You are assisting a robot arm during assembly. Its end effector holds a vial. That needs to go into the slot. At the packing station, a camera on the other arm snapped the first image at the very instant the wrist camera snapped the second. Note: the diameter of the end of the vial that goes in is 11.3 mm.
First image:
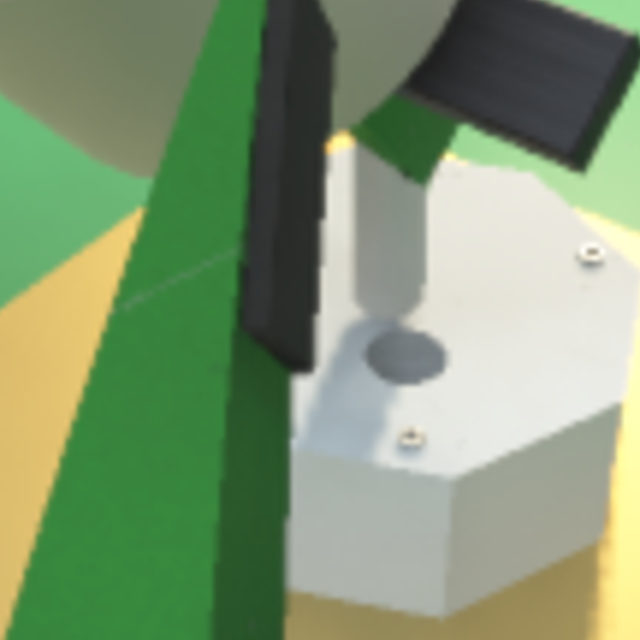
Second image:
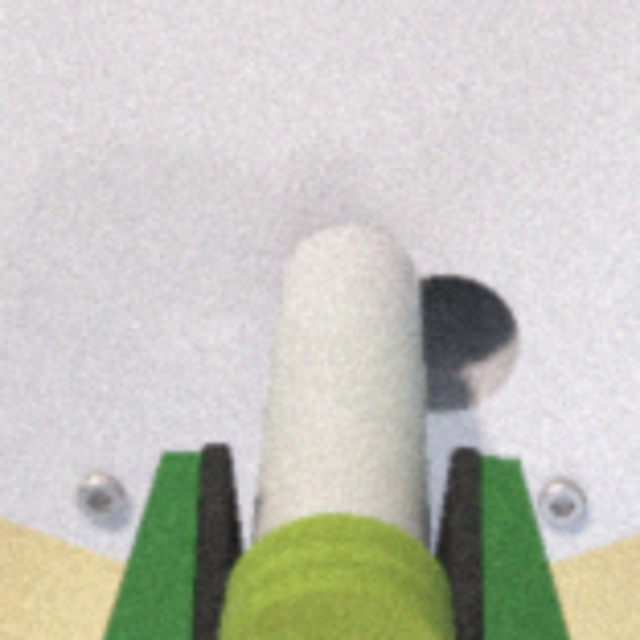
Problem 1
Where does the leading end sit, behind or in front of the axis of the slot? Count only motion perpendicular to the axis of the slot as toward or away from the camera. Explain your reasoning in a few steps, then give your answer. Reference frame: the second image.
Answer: The second image: leading end at x=349, y=287, slot at x=444, y=345
The first image: leading end at x=388, y=297, slot at x=406, y=356
Let g be the gap along the axis, d the offset away from the second image's camera, and s the offset to the right in the second image
s ≈ -7.5 mm
In the second image it looks -5.4 mm out along the axis: 0.41 g + 0.91 d + 0.05 s = -5.4
In the first image it looks 9.0 mm out along the axis: 0.74 g - 0.59 d - 0.31 s = 9.0
Solving: g = 3.4 mm, d = -7.1 mm
So: in front

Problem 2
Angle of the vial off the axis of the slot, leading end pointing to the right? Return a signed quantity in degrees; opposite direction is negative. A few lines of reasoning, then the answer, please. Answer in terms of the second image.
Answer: Leading end at x=349, y=287
30 mm back along its center line: x=343, y=473
If it were straight, that would be at x=348, y=459
The difference has a component of 5.7 px to the left
At about 15.04 px/mm, that's 5.7 / 15.04 = 0.4 mm
Its back end leans asin(0.4 / 30) = 1° that way, so its leading end points to the right
So: 1

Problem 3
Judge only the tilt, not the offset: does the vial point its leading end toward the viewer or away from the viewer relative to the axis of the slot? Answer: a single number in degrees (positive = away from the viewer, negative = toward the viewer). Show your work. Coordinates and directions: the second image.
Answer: If it were straight, the vial would be seen about 22° from end-on
It's seen about 24° from end-on
Its back end leans 24 - 22 = 2° away from the viewer, so its leading end points toward the viewer
So: -2

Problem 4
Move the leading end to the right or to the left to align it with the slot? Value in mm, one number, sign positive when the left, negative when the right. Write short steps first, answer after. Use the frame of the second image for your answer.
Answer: Leading end at x=349, y=287, slot at x=444, y=345
Gap along the axis ≈ 3.4 mm
Pushed straight in, it lands at x=350, y=271
Its miss has a component of 90.6 px to the left
Scale that way ≈ 12.08 px/mm
Offset = 90.6 / 12.08 = 7.5 mm
So: -7.5
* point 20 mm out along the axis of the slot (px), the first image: x=412, y=253
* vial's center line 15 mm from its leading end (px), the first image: x=389, y=221
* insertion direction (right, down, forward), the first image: [-0.12, 0.85, 0.51]
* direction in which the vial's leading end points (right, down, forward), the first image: [-0.10, 0.84, 0.53]
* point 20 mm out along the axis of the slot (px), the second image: x=455, y=454
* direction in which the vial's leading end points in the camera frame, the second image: [0.02, -0.53, 0.85]
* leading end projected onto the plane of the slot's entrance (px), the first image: x=387, y=313

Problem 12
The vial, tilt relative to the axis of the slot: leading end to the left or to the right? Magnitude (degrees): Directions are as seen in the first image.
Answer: 2° right

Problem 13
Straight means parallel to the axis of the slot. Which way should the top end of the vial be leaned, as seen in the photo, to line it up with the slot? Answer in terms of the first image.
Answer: Right
